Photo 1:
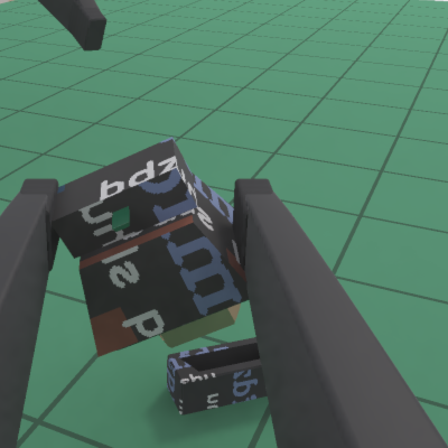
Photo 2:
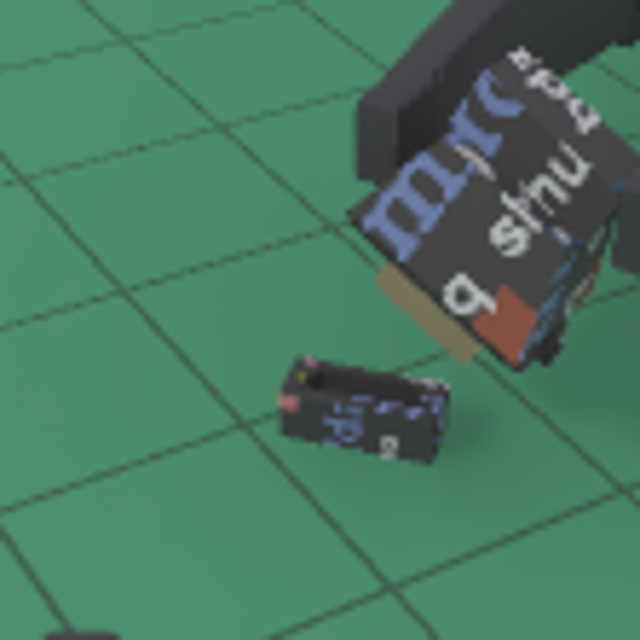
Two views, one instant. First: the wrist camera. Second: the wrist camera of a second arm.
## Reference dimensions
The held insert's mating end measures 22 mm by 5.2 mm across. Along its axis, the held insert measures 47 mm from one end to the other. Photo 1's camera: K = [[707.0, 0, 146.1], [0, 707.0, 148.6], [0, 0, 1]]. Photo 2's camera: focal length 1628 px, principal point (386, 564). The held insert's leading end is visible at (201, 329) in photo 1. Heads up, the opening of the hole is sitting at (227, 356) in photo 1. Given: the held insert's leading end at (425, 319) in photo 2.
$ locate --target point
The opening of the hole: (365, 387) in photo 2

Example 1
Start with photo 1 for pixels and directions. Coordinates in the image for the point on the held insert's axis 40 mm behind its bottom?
(126, 202)

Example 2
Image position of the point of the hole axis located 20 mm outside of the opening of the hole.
(230, 289)

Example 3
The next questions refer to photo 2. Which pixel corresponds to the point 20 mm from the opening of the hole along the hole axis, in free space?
(369, 292)

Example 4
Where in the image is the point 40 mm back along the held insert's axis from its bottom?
(547, 152)

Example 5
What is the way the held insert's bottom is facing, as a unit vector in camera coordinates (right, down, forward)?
[-0.47, 0.55, 0.69]

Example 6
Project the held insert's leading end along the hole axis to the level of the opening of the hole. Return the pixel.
(420, 381)

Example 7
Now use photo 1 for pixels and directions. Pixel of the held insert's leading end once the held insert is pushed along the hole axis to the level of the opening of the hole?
(200, 375)

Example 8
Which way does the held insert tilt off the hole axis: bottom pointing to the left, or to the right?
right

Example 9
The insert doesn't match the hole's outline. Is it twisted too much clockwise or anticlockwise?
clockwise

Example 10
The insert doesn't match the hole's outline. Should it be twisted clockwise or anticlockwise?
anticlockwise

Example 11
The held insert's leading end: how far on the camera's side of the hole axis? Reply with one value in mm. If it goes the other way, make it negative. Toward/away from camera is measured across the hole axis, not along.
7.8

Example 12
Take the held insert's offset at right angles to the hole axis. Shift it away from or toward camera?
Away

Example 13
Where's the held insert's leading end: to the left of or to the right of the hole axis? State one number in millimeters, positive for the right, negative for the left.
-6.6

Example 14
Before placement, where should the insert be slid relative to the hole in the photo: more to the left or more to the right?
It should be slid more to the right.

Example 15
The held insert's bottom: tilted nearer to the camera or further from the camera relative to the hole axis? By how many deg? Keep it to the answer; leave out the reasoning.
further, 10°

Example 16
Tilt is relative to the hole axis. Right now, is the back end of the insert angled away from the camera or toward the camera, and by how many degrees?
Toward the camera, 10 degrees

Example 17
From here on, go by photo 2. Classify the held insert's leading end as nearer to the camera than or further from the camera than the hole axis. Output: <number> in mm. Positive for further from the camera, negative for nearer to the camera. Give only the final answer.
2.6

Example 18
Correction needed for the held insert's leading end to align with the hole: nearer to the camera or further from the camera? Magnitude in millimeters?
nearer, 2.6 mm
